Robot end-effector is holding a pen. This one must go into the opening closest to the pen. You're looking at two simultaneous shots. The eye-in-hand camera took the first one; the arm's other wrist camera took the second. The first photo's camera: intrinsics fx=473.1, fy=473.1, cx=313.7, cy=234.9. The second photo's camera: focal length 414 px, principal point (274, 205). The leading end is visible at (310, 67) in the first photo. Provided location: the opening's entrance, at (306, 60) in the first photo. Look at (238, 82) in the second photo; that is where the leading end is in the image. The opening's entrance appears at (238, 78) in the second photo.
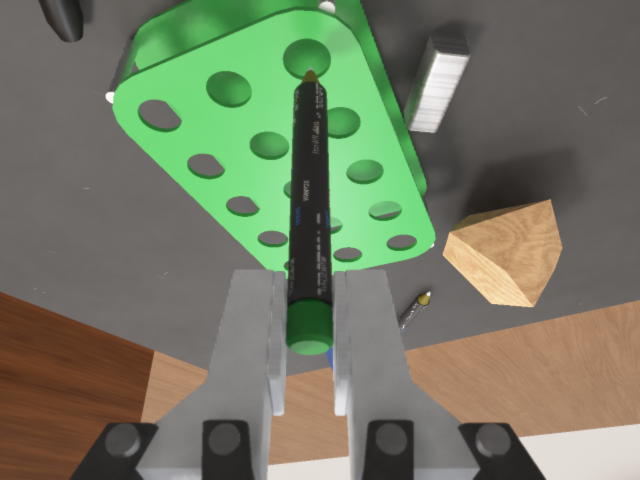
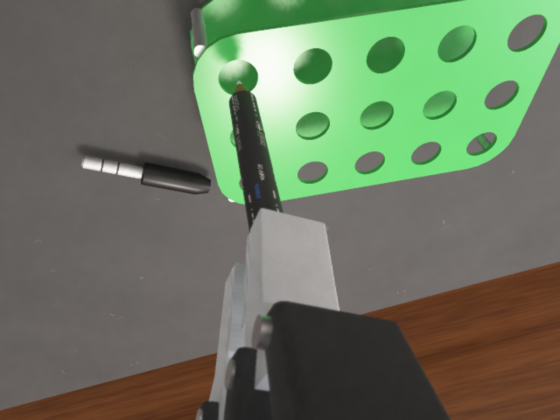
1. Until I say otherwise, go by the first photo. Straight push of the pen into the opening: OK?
Yes. It's lined up and straight, so slide it straight in.
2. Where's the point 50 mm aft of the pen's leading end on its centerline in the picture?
(310, 194)
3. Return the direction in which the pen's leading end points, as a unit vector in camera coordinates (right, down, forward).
[0.00, -0.83, 0.56]
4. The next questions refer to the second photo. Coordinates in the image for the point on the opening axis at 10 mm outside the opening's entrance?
(241, 93)
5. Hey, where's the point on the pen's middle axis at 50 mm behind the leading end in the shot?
(257, 177)
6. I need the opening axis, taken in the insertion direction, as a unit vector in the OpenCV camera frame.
[-0.17, -0.75, 0.65]
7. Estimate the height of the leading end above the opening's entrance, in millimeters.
5 mm
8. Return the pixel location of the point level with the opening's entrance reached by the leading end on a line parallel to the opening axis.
(237, 75)
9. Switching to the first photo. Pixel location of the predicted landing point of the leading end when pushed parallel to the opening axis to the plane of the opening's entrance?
(310, 58)
